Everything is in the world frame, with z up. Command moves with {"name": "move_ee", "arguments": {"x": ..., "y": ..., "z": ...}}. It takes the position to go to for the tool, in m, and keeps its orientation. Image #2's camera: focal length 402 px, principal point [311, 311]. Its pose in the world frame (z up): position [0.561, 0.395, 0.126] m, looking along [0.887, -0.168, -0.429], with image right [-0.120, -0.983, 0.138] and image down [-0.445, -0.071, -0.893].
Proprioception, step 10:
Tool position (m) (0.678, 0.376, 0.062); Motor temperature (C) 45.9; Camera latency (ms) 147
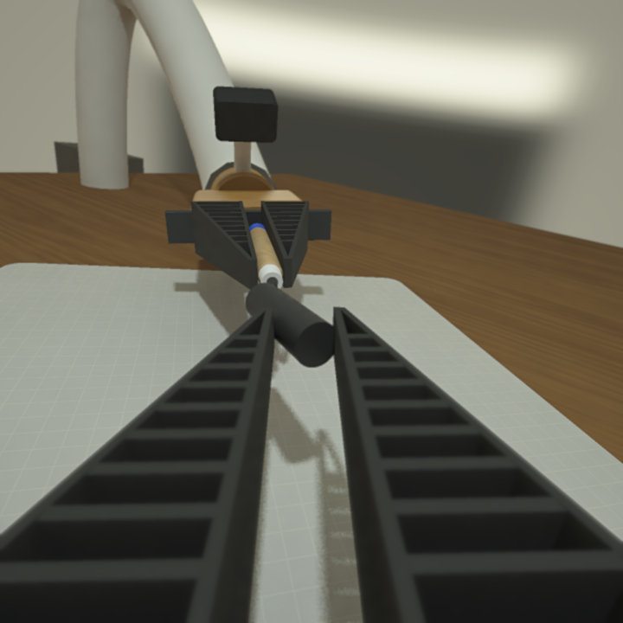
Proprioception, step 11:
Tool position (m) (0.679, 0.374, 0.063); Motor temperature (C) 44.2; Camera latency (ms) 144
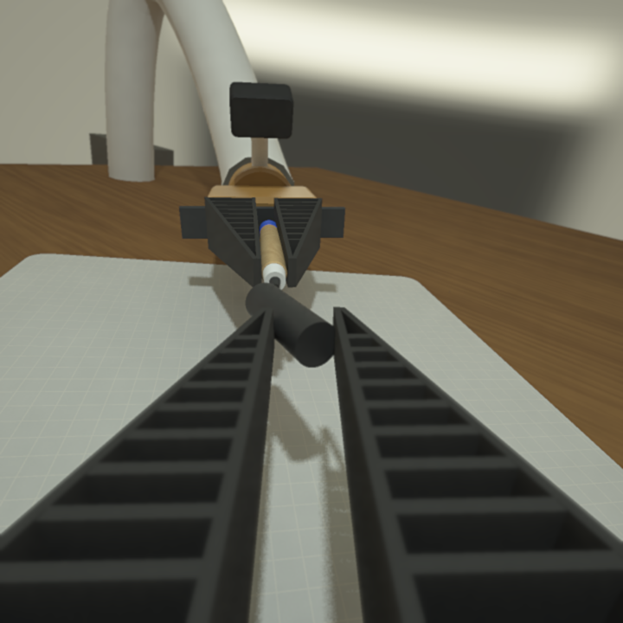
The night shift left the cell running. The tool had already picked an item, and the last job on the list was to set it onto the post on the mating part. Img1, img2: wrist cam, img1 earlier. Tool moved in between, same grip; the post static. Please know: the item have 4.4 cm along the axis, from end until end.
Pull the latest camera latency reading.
144 ms
